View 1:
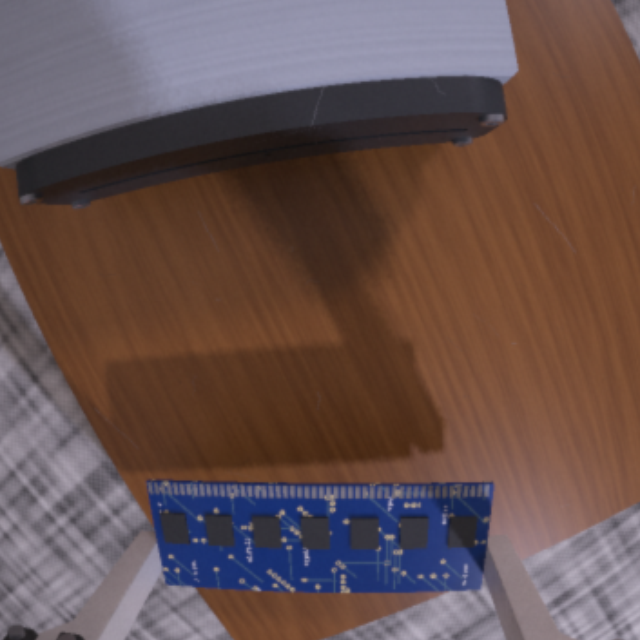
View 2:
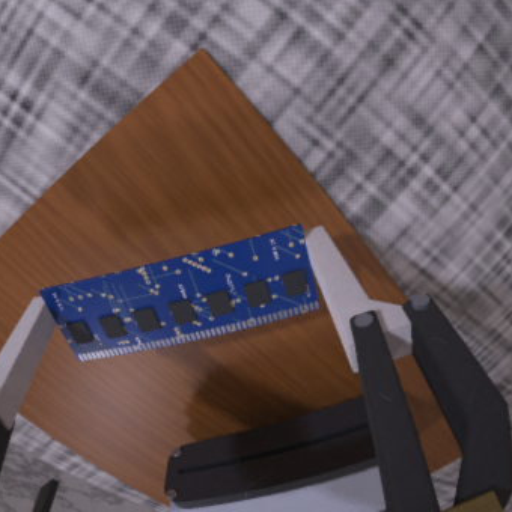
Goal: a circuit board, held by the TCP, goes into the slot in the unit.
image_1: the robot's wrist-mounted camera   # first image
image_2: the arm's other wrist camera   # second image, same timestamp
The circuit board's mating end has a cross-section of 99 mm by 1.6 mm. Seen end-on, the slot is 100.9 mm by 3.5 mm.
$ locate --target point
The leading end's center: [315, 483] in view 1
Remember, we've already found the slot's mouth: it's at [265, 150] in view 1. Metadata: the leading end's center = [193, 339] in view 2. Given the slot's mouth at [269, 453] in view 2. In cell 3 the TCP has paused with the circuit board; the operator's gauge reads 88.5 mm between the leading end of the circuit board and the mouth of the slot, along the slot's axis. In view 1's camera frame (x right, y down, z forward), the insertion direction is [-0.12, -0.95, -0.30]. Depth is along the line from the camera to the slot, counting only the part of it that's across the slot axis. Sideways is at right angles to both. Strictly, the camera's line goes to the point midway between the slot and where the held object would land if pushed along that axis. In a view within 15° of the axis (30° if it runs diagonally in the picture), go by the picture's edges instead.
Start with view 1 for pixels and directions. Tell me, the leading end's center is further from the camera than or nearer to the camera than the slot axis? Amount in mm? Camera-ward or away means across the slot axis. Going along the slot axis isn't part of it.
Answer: Nearer, 0.8 mm

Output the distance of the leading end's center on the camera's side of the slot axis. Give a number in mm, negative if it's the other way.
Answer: 0.8

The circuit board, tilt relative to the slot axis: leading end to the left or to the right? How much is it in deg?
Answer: Right, 7°

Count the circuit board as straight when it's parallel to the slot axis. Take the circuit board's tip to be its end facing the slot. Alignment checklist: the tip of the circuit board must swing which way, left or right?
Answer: left

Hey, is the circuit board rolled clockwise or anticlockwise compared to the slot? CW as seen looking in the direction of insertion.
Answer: Anticlockwise

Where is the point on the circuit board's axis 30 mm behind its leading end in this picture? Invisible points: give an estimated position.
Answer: [319, 573]

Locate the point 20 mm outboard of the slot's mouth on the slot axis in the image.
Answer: [275, 228]

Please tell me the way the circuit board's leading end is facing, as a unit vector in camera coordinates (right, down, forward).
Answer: [0.00, -0.95, -0.30]

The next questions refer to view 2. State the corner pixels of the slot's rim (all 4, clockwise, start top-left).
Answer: [180, 468], [365, 422], [366, 427], [179, 474]

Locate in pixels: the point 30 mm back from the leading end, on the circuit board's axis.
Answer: [167, 278]

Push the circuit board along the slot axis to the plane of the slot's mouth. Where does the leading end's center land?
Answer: [269, 454]

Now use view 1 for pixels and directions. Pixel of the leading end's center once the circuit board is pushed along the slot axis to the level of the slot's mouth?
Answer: [265, 150]
